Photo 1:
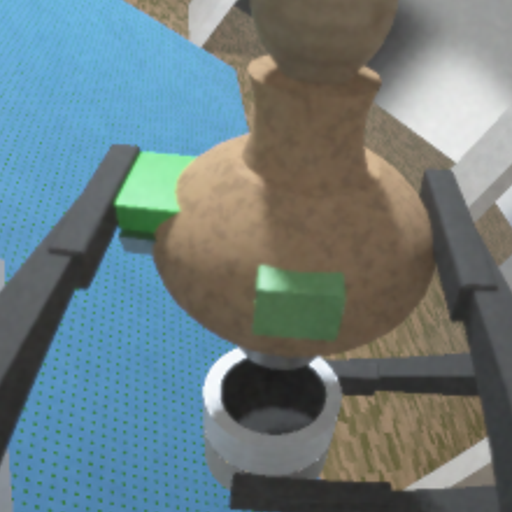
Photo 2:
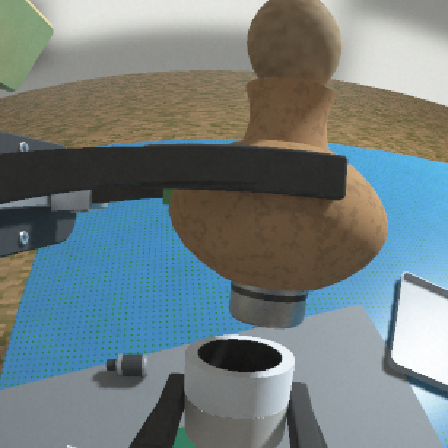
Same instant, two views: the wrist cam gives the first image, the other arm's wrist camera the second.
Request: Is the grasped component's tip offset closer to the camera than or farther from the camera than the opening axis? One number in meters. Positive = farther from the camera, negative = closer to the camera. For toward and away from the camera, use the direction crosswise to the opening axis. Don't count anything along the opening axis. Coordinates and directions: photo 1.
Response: 0.006

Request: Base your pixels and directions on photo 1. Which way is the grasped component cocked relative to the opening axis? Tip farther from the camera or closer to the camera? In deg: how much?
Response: closer, 2°

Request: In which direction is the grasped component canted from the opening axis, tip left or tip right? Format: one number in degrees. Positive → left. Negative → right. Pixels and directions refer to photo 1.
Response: 1

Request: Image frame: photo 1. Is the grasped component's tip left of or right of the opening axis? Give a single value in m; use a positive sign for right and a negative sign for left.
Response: 0.000
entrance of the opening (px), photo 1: x=273, y=391
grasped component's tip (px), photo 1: x=280, y=337
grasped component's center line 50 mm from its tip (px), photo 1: x=310, y=115
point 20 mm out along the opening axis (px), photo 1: x=281, y=327
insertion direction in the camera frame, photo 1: [-0.03, 0.89, 0.46]
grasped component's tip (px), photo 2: x=265, y=315
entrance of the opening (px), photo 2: x=240, y=353
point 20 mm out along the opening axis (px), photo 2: x=245, y=280
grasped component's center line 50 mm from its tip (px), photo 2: x=288, y=119
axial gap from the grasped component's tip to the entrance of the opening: 0.011 m
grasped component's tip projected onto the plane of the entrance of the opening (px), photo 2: x=262, y=355
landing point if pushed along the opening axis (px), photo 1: x=275, y=371
